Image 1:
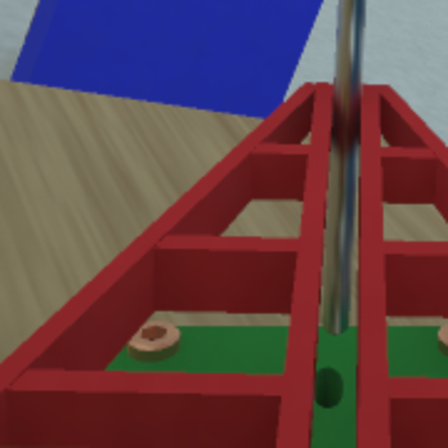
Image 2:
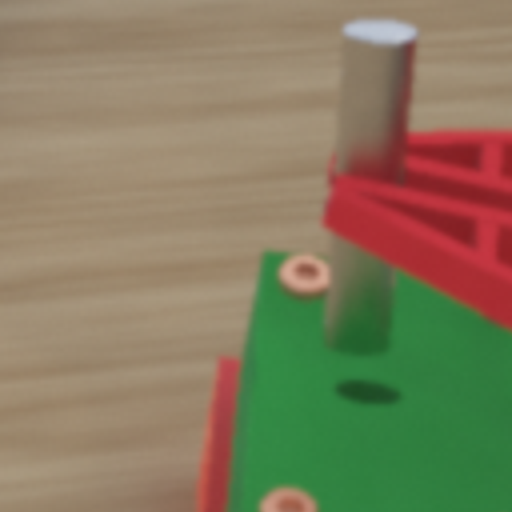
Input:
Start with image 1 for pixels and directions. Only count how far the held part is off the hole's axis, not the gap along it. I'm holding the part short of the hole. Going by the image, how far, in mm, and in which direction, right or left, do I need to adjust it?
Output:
1 mm, left
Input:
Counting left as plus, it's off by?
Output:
-1 mm
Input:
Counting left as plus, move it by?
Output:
1 mm
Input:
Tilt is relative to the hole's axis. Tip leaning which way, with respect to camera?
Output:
Toward the camera.
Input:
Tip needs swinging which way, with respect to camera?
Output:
Away from the camera.
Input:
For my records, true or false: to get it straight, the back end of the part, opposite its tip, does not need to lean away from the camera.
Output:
True
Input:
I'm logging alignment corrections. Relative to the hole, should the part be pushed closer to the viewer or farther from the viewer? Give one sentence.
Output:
It should be pushed closer to the viewer.
